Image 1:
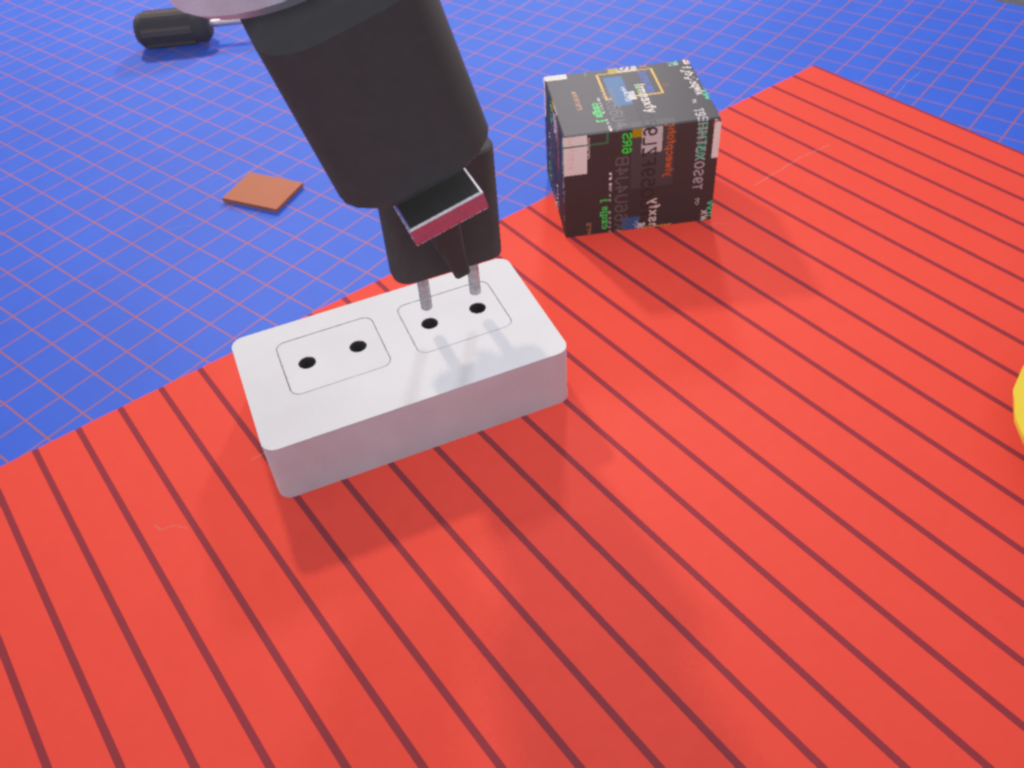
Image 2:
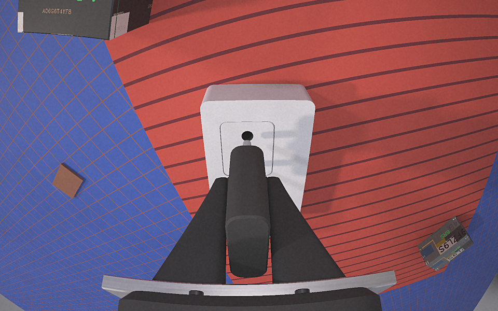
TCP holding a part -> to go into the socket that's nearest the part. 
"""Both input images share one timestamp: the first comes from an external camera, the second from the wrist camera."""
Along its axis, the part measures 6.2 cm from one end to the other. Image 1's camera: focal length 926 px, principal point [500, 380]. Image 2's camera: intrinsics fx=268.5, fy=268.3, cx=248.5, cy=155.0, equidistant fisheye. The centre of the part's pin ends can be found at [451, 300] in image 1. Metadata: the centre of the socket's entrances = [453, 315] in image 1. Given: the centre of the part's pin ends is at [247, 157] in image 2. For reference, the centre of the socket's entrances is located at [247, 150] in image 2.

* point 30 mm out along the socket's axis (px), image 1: [444, 250]
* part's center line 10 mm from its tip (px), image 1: [448, 278]
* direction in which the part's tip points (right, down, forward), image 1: [0.07, 0.71, 0.70]
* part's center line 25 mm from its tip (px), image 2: [247, 188]
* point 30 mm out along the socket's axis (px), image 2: [248, 185]
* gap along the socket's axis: 7.2 mm
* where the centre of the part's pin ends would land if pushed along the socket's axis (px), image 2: [247, 150]
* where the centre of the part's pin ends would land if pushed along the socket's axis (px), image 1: [453, 315]
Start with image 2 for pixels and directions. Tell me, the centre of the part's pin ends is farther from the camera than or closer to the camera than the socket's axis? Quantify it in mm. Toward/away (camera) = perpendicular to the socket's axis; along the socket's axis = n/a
0.0 mm
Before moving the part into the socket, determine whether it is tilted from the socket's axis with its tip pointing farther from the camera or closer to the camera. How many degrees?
0°
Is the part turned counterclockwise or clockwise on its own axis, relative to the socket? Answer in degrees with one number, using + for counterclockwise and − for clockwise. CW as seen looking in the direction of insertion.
0
